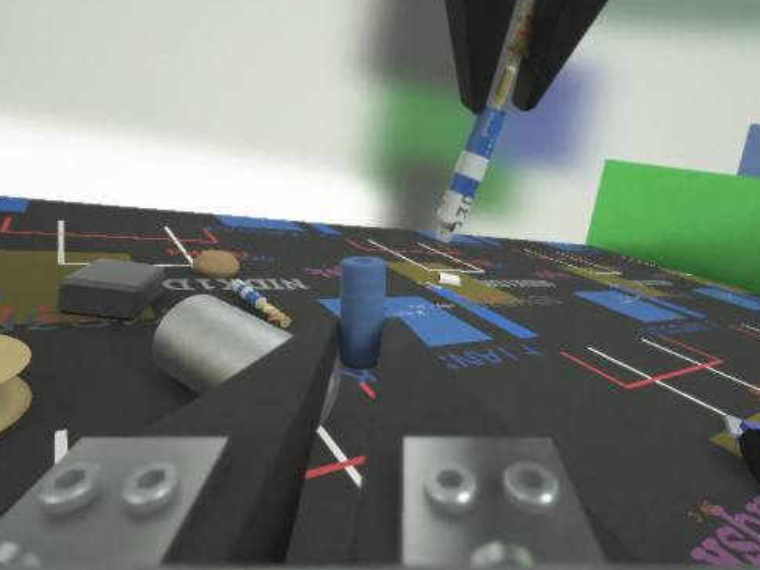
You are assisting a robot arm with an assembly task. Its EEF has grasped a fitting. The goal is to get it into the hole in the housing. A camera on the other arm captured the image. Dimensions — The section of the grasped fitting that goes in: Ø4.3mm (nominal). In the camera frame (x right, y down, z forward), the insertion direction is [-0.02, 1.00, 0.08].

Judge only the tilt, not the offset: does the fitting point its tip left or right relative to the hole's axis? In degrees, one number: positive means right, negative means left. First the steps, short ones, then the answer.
Tip at [442, 240]
50 mm back along its center line: [507, 76]
If it were straight, that would be at [447, 64]
The difference has a component of 60.5 px right
At about 3.54 px/mm, that's 60.5 / 3.54 = 17.1 mm
Its tail end leans asin(17.1 / 50) = 20° that way, so its tip points left
Answer: -20

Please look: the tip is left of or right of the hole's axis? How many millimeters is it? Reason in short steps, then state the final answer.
Tip at [442, 240], hole at [363, 260]
Gap along the axis ≈ 0.9 mm
Pushed straight in, it lands at [442, 243]
Its miss has a component of 77.3 px right
Scale that way ≈ 3.83 px/mm
Offset = 77.3 / 3.83 = 20.2 mm
Answer: 20.2 mm right

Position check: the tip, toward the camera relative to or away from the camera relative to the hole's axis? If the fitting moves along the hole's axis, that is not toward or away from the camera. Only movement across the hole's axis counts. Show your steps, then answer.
Tip at [442, 240], hole at [363, 260]
Gap along the axis ≈ 0.9 mm
Pushed straight in, it lands at [442, 243]
Its miss has a component of 19.1 px away from the camera
Scale that way ≈ 0.67 px/mm
Offset = 19.1 / 0.67 = 28.5 mm
Answer: Away

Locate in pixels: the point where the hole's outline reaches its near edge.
[362, 262]

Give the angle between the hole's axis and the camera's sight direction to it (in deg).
79
